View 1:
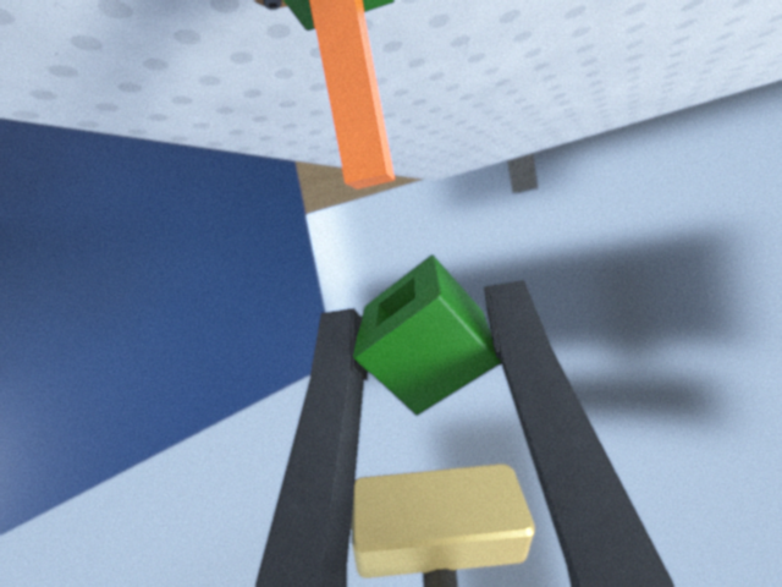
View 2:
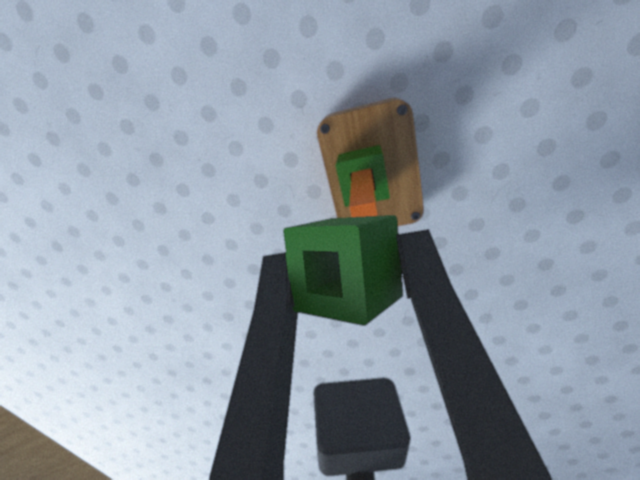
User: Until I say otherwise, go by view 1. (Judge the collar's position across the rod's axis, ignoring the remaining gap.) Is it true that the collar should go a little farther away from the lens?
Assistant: Yes

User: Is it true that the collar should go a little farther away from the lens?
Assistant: Yes

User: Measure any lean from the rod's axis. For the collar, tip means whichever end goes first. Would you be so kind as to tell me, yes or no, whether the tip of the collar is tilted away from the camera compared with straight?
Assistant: No

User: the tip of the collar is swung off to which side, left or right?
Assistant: left

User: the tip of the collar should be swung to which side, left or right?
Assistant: right
